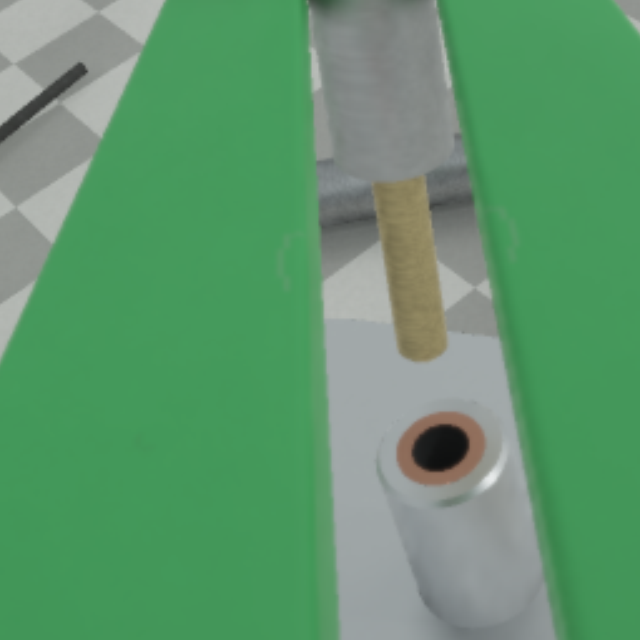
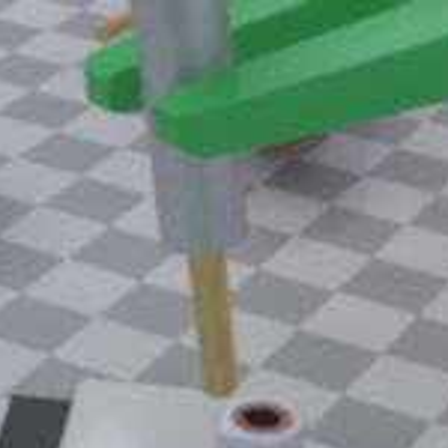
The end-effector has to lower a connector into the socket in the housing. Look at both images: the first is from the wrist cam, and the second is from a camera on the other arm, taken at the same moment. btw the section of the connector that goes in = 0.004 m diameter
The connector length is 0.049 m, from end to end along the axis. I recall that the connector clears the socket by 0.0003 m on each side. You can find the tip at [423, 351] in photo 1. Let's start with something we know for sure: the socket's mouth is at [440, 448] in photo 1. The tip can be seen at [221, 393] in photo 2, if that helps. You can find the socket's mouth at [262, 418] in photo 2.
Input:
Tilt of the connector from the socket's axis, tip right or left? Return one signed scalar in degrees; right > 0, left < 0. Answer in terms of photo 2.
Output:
10
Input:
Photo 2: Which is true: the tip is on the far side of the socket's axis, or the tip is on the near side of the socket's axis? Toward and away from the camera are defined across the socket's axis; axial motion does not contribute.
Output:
Near side
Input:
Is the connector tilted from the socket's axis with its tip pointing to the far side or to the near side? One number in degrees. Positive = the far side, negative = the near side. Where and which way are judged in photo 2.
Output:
-2
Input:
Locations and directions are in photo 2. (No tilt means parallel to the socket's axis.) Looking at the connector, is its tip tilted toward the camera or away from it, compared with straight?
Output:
toward
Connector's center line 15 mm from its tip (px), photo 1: [398, 182]
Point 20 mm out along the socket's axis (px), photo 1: [374, 249]
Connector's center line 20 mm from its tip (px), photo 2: [202, 218]
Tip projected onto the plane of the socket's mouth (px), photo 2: [217, 427]
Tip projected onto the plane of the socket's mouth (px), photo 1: [437, 392]
